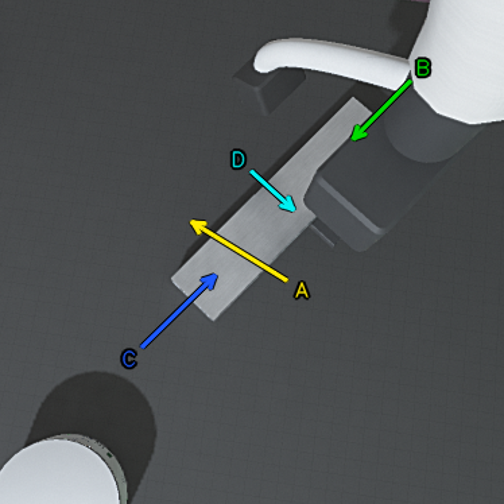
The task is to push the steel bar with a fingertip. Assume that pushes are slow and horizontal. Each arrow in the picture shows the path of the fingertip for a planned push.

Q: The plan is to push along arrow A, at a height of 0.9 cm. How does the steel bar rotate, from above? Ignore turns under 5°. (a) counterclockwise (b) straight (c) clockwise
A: c
